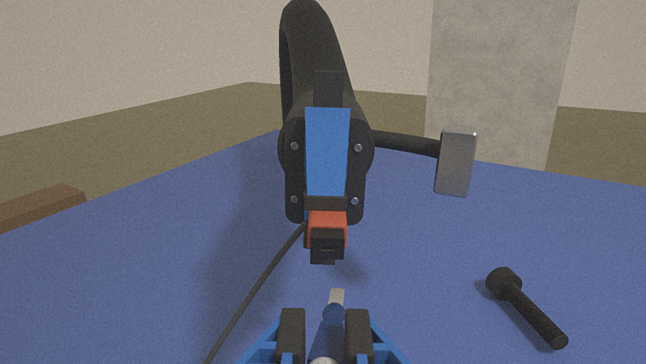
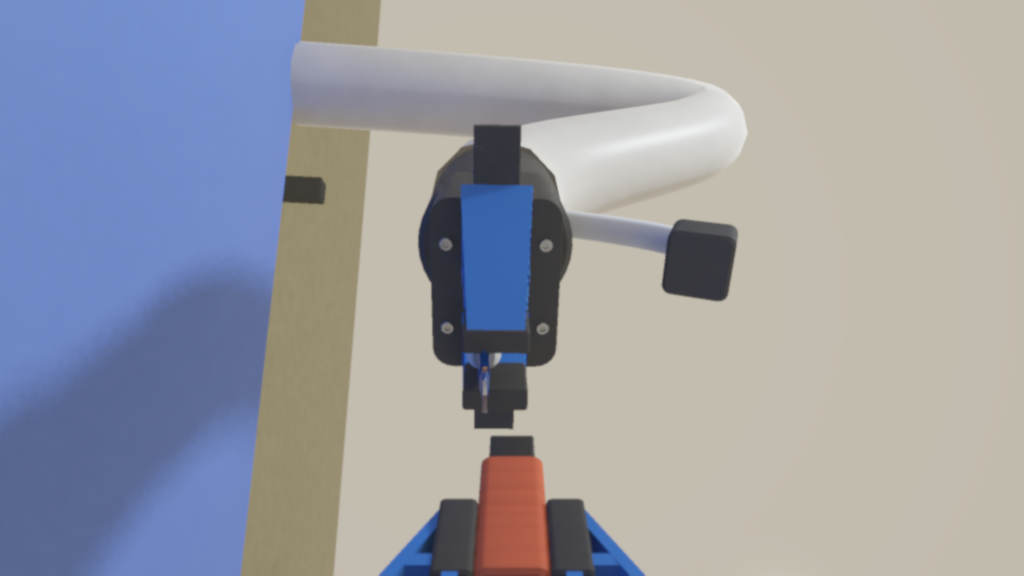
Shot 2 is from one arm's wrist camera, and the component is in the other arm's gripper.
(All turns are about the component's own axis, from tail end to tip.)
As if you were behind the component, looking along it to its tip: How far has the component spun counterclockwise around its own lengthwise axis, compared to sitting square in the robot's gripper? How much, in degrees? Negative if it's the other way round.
0

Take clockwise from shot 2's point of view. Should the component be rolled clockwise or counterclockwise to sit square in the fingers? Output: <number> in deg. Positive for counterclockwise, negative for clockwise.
0
